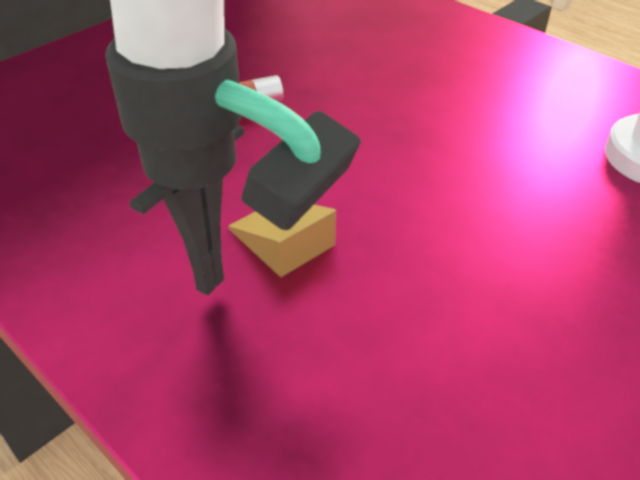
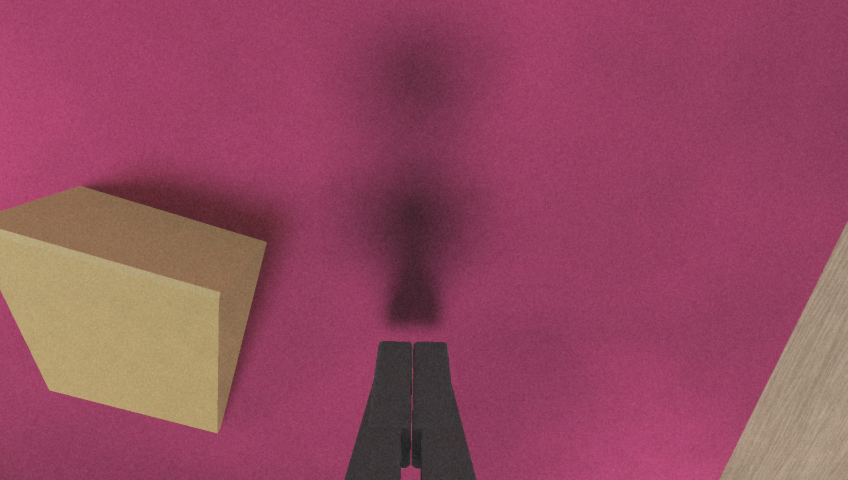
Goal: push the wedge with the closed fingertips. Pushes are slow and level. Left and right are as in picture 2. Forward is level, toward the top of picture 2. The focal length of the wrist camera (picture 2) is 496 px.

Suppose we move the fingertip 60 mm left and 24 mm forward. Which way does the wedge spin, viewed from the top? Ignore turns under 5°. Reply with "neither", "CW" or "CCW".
CCW

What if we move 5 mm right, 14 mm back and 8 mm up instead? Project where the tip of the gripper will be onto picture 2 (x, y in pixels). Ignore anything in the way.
(428, 417)

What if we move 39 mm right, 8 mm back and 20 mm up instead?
(565, 426)

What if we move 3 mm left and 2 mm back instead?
(402, 365)
